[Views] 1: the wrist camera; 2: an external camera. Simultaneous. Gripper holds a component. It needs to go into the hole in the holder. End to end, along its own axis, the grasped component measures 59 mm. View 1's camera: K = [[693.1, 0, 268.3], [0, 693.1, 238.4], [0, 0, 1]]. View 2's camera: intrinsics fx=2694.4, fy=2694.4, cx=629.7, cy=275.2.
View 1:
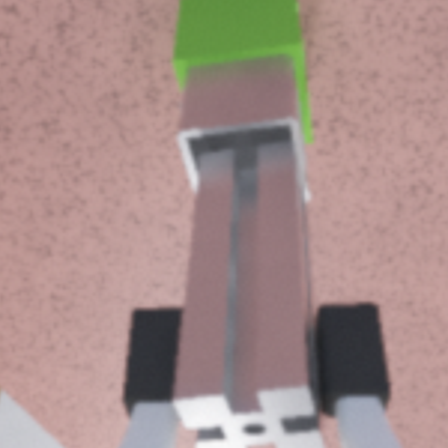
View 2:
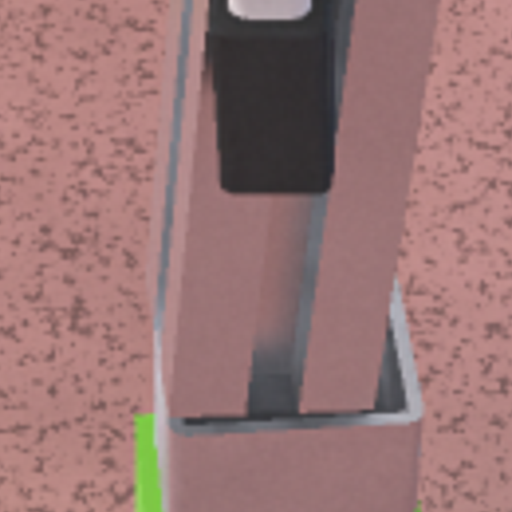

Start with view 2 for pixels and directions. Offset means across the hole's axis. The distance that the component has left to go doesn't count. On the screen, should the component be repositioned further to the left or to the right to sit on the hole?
It should be repositioned further to the right.
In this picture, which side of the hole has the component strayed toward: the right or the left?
It has strayed toward the left.
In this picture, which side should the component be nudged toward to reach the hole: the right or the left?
It should be nudged toward the right.
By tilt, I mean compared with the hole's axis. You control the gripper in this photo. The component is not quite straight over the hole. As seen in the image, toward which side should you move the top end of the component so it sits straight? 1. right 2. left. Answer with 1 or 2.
2
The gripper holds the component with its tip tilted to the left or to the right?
The tip is tilted to the left.
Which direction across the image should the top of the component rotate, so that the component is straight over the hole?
Left
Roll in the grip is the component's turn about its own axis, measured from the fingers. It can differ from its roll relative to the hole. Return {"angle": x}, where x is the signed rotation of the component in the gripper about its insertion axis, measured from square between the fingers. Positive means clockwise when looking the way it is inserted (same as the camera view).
{"angle": -11}
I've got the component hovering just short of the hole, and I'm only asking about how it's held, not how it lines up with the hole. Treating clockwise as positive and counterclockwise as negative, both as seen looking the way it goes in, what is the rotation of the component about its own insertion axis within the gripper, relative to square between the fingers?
-11°
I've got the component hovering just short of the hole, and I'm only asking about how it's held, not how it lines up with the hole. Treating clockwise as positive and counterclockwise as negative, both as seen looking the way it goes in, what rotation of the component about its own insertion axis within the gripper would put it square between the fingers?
11°
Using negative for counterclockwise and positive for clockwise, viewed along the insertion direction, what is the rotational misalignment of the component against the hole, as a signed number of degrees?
-3°
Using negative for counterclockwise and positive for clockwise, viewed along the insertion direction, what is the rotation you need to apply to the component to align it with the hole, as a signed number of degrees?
+3°
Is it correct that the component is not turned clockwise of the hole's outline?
Yes
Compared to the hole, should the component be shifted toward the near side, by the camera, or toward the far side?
Toward the far side, 2 mm.
